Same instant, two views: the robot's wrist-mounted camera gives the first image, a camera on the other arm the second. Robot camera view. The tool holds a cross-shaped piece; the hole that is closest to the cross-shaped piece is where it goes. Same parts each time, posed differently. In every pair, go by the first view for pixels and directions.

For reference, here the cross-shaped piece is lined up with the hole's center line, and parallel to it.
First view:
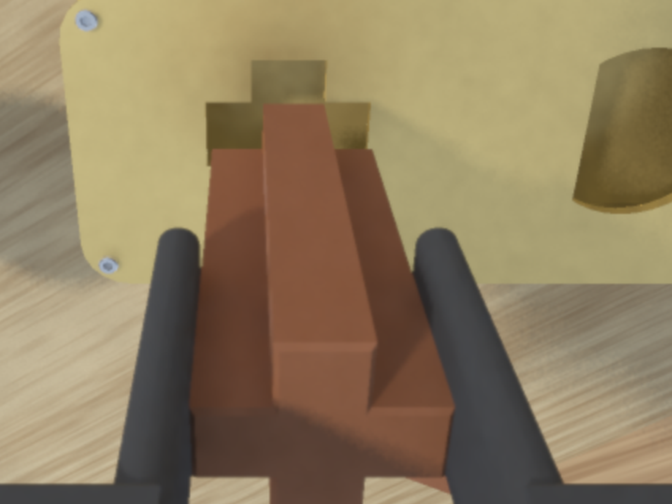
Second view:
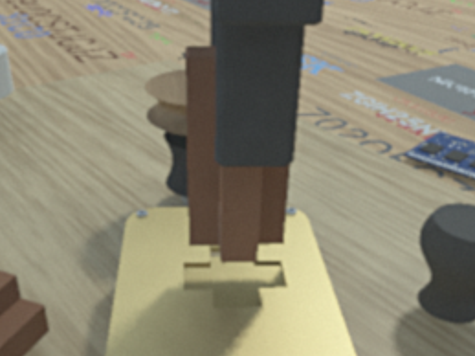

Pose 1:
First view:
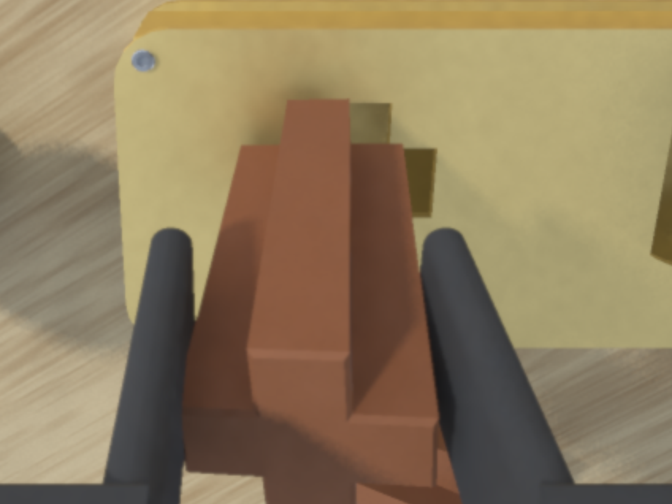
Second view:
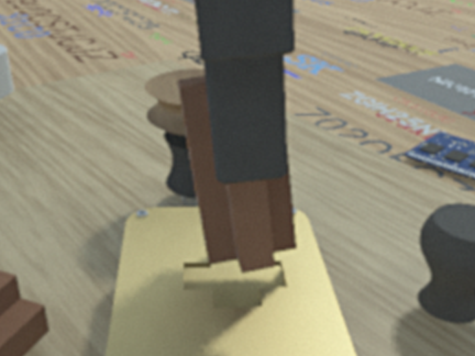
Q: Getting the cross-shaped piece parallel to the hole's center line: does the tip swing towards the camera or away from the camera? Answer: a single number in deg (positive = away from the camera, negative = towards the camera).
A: +6.0
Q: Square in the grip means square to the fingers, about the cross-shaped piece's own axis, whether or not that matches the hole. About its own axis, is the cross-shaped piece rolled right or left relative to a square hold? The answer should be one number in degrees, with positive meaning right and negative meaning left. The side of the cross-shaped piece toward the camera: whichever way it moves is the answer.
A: -5.1
